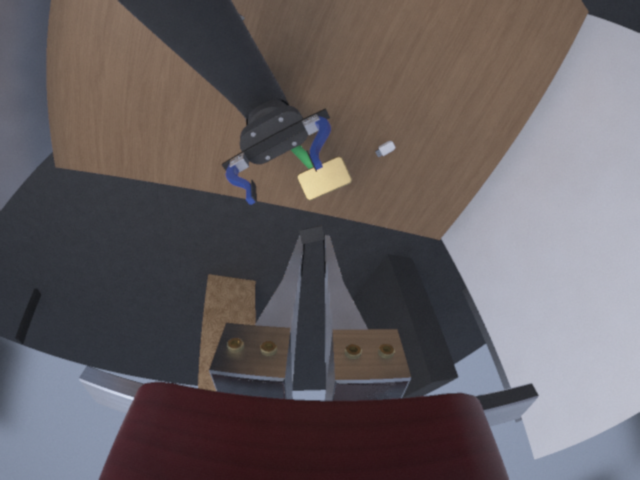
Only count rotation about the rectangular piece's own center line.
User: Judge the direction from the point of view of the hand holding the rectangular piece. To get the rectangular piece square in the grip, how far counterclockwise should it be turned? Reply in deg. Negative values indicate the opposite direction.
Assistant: -14

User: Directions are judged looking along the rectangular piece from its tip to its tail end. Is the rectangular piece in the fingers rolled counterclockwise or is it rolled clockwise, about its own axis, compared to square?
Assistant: clockwise

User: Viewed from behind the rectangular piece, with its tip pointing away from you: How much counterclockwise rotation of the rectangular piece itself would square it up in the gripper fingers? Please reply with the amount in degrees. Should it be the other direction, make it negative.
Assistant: -14

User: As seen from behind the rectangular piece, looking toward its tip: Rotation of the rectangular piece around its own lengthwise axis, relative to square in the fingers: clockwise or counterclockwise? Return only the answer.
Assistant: counterclockwise
